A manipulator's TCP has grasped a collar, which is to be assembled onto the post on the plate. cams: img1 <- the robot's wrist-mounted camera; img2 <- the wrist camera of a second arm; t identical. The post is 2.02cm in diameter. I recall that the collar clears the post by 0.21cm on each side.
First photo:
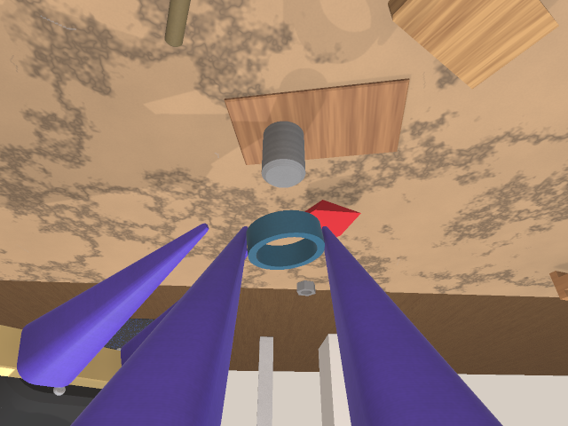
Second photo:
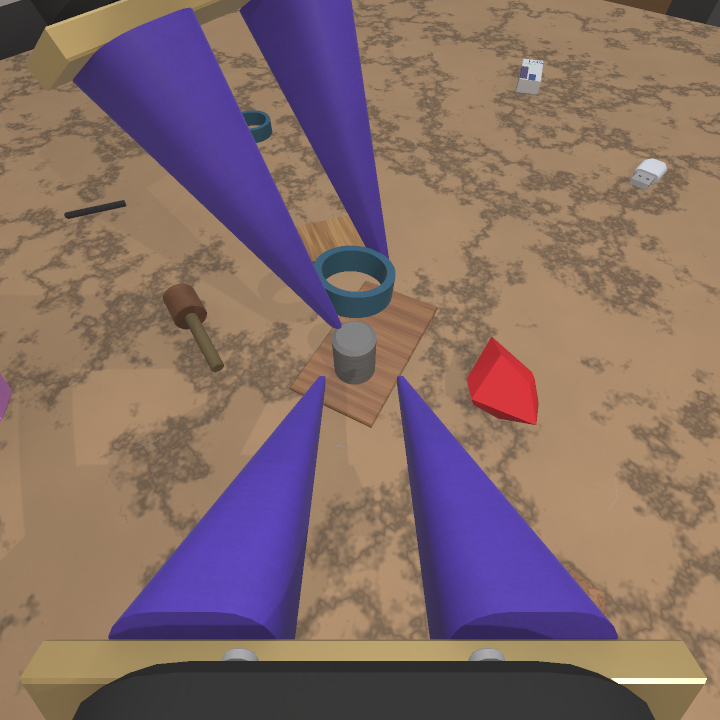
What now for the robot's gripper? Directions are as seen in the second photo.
Tilt the collar's back end 5° left and 6° to the near side, pivoting on its leading end. Then push it straight on.
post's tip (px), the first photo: (283, 177)
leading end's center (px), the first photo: (283, 230)
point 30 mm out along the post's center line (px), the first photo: (283, 234)
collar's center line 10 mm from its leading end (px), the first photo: (286, 252)
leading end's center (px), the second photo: (352, 291)
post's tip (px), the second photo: (353, 335)
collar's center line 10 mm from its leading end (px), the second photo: (354, 270)
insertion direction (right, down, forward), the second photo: [0.00, 0.56, 0.83]
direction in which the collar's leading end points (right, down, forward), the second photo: [-0.08, 0.65, 0.76]
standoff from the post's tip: 28.4 mm
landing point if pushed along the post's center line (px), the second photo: (353, 335)
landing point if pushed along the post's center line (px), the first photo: (283, 177)
